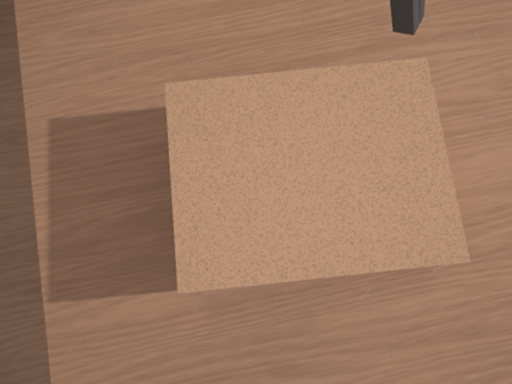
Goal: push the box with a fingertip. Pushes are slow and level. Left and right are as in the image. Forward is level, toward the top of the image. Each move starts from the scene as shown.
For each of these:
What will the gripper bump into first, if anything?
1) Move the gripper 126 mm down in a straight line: The box
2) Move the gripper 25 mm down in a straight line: Nothing
